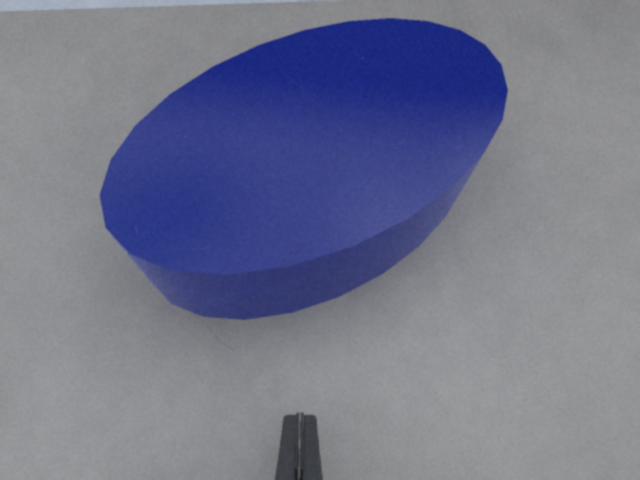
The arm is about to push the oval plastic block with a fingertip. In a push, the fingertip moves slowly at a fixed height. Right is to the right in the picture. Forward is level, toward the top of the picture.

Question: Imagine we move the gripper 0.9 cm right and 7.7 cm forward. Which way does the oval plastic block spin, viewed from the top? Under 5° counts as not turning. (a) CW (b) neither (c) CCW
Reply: b

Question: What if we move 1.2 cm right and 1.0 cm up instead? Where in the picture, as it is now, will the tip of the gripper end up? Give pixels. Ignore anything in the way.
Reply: [342, 422]
